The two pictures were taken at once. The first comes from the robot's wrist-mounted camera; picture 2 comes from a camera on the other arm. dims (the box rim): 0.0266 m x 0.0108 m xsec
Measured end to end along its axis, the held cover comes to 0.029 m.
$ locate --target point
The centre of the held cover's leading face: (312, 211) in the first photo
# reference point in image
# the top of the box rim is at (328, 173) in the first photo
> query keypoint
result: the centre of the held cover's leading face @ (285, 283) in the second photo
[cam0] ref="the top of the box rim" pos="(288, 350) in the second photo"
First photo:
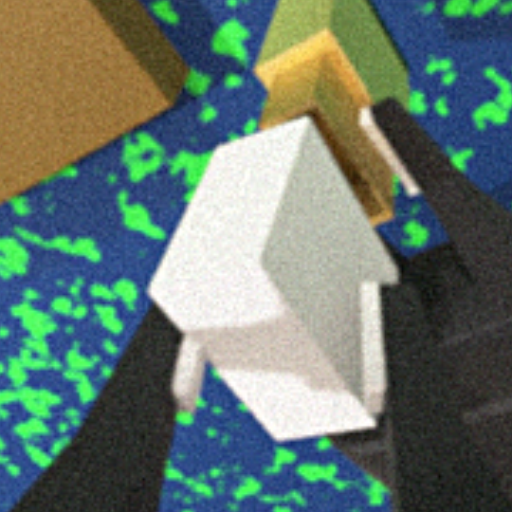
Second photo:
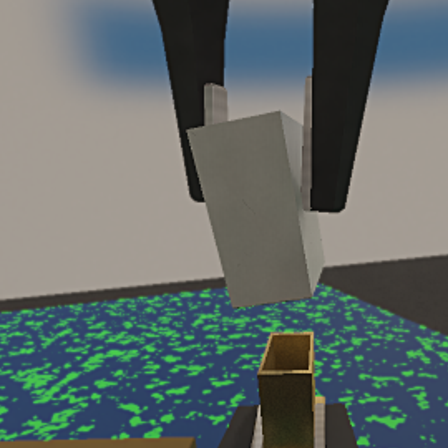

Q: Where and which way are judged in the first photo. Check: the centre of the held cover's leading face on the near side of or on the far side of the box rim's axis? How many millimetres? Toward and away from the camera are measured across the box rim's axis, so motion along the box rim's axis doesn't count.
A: 1.8 mm to the near side
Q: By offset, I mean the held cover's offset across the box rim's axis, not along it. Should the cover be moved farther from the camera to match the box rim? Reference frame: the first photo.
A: Yes
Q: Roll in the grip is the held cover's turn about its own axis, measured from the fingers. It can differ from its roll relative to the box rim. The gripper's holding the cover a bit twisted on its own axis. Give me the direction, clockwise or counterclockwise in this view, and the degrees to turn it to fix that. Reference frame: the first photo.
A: Clockwise, 26°
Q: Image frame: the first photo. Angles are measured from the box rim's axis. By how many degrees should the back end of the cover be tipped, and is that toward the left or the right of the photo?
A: 5°, toward the right.
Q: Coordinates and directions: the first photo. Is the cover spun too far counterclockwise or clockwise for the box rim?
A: Clockwise
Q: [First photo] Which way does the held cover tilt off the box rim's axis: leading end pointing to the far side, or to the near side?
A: near side
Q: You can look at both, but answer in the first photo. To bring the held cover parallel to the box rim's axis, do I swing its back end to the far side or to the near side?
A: near side
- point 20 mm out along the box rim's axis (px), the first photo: (319, 243)
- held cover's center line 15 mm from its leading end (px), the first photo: (292, 280)
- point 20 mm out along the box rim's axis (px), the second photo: (283, 258)
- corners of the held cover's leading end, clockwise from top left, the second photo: (265, 272), (325, 263), (312, 298), (232, 309)
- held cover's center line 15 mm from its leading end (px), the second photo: (270, 209)
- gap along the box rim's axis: 14.5 mm
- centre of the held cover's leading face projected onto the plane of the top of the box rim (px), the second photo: (288, 346)
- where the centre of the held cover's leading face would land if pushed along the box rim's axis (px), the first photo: (320, 162)
